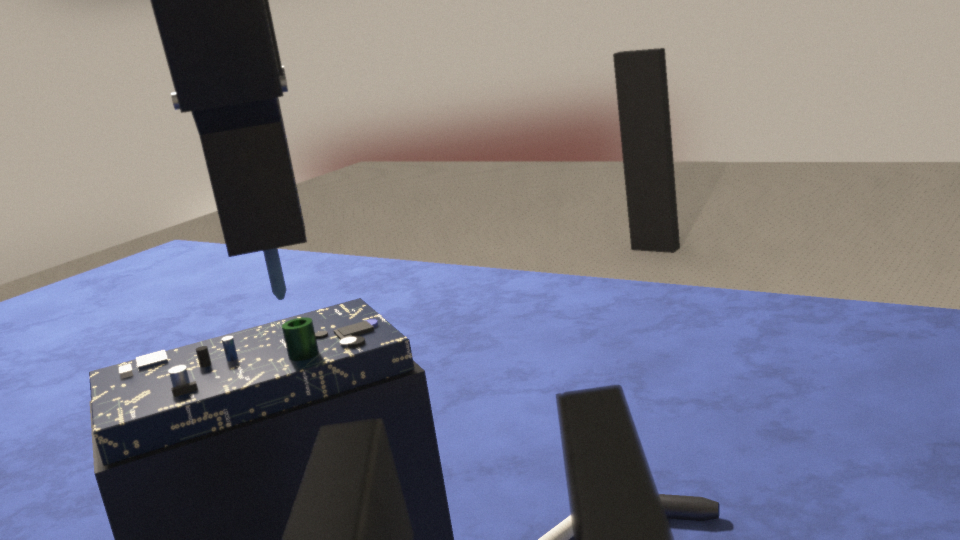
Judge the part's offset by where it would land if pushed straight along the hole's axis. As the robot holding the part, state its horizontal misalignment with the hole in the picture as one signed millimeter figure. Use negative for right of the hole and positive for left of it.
+3 mm
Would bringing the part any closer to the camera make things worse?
No
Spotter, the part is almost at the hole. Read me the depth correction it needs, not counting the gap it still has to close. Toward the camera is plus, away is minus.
+3 mm
